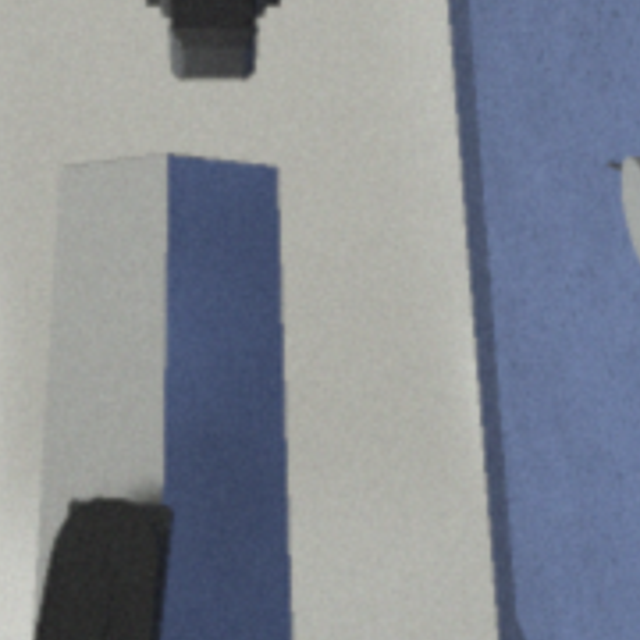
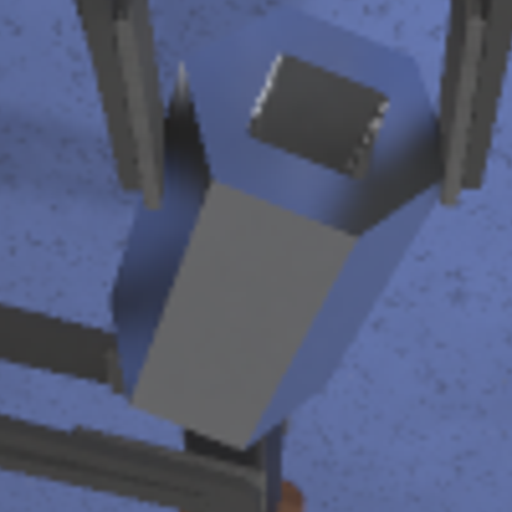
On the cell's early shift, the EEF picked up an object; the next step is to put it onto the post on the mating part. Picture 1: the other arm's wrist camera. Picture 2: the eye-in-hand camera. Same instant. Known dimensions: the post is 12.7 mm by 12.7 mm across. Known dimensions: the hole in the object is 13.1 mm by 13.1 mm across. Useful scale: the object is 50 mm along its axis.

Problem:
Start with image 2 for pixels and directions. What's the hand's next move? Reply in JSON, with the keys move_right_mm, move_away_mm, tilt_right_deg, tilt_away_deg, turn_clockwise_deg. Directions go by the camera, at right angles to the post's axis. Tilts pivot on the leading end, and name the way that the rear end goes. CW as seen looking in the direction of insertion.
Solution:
{"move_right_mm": 1.9, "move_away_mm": 5.2, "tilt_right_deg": -14, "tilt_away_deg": 5, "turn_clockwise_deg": -1}
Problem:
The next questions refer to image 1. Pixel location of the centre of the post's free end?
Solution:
(213, 64)
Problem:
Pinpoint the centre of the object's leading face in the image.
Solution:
(171, 176)
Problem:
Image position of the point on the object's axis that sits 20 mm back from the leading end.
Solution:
(168, 340)
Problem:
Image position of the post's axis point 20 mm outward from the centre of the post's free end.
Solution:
(213, 195)
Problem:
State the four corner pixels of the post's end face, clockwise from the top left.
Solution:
(175, 44), (251, 44), (248, 82), (177, 82)
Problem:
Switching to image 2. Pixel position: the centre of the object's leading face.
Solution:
(217, 343)
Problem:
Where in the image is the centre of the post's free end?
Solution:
(232, 379)
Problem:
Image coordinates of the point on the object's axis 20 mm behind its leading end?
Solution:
(253, 263)
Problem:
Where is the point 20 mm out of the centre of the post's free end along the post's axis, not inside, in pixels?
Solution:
(229, 299)
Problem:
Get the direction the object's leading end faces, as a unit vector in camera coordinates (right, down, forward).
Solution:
[-0.27, 0.60, 0.76]
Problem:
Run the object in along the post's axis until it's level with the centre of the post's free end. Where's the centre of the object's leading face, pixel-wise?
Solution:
(221, 411)
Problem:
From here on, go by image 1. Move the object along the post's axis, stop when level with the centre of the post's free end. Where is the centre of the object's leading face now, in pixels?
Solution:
(174, 63)
